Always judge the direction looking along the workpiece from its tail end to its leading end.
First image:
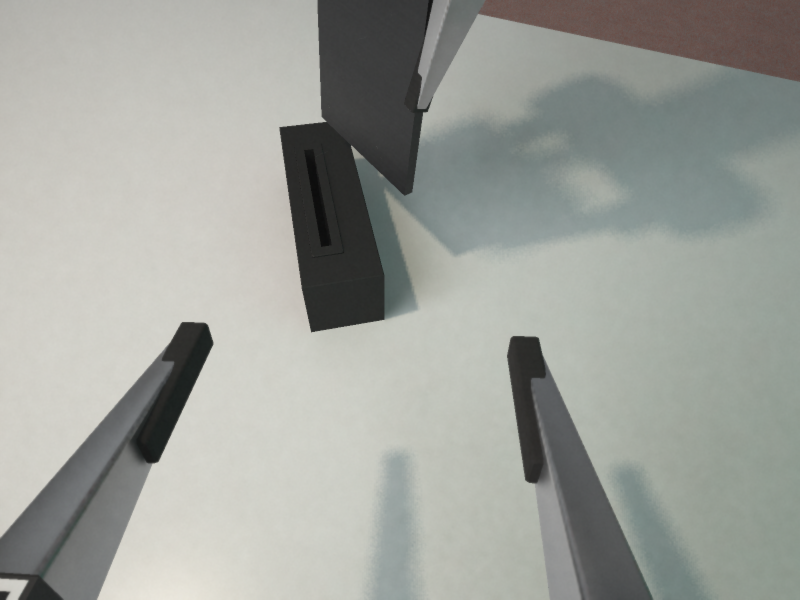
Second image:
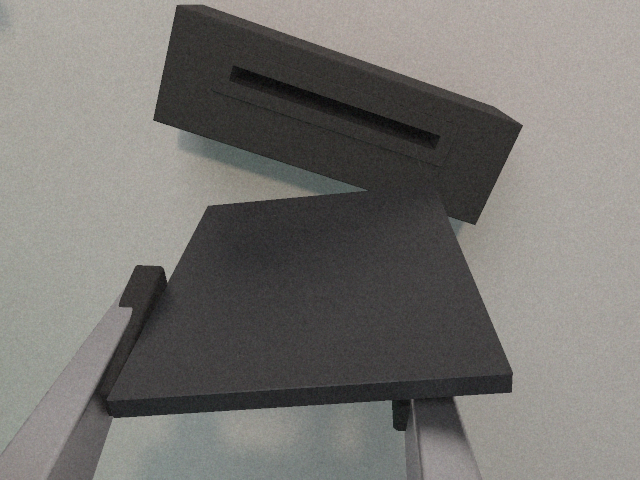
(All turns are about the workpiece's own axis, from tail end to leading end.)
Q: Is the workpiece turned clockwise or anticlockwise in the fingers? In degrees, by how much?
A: 8° anticlockwise
